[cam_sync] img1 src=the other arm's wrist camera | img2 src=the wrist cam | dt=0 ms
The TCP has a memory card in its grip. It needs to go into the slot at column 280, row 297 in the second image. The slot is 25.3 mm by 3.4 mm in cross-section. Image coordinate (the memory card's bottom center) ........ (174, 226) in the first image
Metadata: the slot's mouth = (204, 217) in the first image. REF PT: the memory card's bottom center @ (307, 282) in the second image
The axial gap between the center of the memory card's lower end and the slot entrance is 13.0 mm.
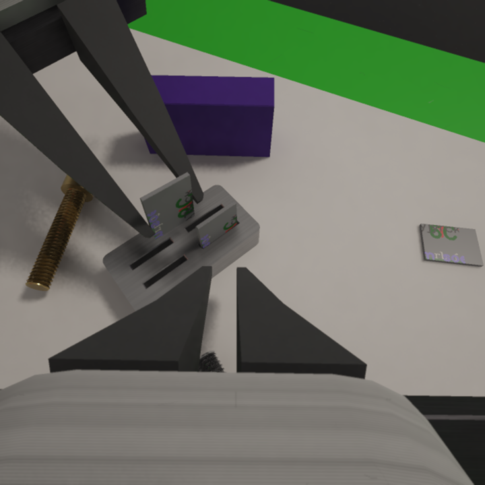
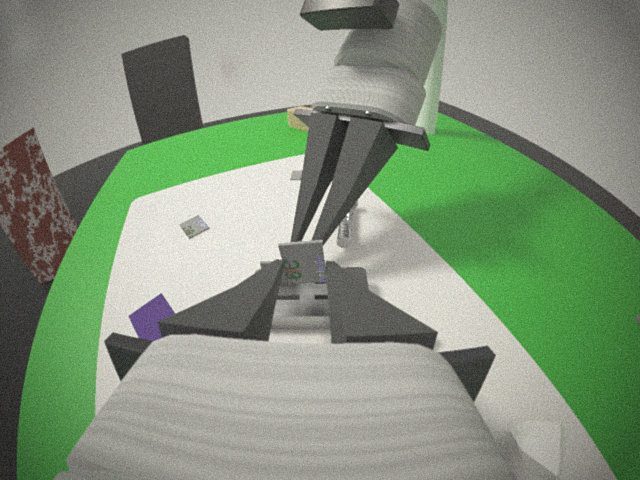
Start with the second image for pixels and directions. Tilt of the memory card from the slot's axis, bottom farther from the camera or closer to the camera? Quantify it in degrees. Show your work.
If it were straight, the memory card would be seen about 41° from end-on
It's seen about 42° from end-on
Its rear end leans 42 - 41 = 1° farther from the camera, so its bottom points closer to the camera
So: 1° closer
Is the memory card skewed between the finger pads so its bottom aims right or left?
right
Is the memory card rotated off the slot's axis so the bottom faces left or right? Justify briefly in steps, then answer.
Bottom at (307, 282)
30 mm back along its center line: (300, 245)
If it were straight, that would be at (304, 245)
The difference has a component of 4.0 px left
At about 1.85 px/mm, that's 4.0 / 1.85 = 2.2 mm
Its rear end leans asin(2.2 / 30) = 4° that way, so its bottom points right
So: right
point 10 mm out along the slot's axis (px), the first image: (202, 207)
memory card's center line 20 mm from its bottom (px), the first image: (169, 202)
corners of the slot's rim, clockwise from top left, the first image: (184, 228), (220, 203), (224, 207), (188, 232)
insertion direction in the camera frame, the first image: [0.01, 0.47, 0.88]
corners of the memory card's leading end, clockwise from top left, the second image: (288, 282), (327, 279), (327, 282), (288, 284)
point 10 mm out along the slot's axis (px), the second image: (277, 287)
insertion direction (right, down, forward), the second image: [0.03, 0.76, 0.65]
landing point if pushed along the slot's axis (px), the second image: (309, 295)
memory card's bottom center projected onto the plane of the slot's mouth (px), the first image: (179, 238)
